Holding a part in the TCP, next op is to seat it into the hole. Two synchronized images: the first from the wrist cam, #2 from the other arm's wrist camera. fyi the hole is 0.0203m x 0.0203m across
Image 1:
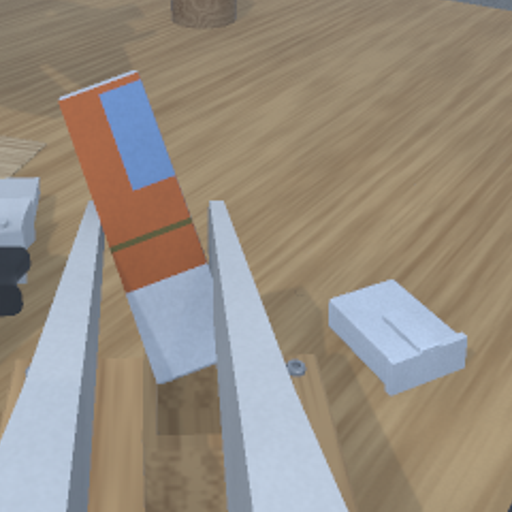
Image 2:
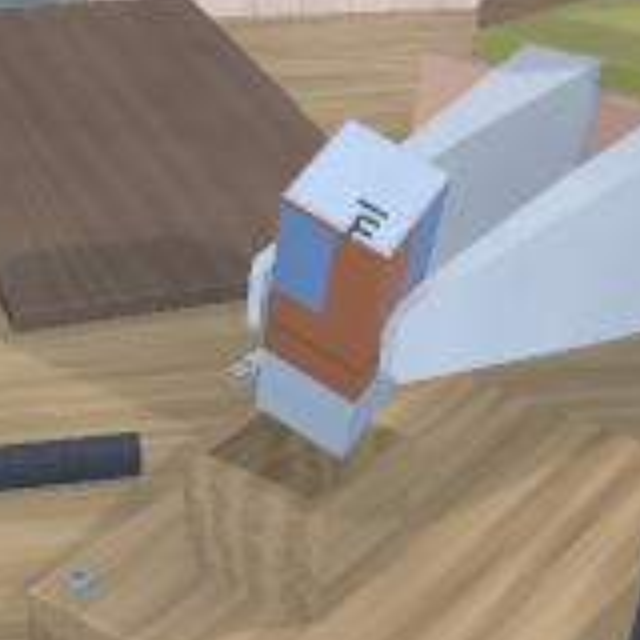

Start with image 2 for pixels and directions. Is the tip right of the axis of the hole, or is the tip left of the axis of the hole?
Right

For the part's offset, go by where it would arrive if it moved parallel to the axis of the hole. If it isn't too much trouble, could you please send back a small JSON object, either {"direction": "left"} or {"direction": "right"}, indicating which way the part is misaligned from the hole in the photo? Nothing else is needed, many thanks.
{"direction": "right"}

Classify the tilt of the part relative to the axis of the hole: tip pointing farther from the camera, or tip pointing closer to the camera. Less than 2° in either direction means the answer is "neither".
Farther

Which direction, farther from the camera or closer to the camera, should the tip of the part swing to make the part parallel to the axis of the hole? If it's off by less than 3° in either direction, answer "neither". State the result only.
Closer

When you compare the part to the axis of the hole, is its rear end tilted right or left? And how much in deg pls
Right, 4°

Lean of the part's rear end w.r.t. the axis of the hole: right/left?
Right

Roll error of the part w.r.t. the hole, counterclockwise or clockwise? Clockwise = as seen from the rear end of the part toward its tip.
Counterclockwise

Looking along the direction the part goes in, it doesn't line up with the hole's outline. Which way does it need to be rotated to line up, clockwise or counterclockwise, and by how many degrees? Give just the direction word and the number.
clockwise 4

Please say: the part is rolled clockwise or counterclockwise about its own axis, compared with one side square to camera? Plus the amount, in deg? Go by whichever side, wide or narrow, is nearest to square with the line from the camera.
Clockwise, 23°
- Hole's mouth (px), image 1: (212, 389)
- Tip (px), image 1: (197, 356)
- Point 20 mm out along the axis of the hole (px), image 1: (212, 296)
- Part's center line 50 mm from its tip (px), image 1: (102, 91)
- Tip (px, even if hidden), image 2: (326, 396)
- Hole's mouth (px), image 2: (300, 447)
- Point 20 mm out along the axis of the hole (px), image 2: (306, 327)
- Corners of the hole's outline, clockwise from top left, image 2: (203, 452), (286, 396), (396, 441), (317, 503)
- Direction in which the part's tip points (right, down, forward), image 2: [-0.08, 0.55, 0.83]
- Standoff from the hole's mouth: 9 mm
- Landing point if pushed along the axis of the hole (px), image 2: (323, 448)
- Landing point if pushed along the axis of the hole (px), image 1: (197, 397)

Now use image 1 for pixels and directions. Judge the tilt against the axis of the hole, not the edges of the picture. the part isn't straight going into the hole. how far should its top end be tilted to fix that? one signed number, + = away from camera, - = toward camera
-21°

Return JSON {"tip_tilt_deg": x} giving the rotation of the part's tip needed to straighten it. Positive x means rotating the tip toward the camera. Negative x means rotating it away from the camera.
{"tip_tilt_deg": -21}
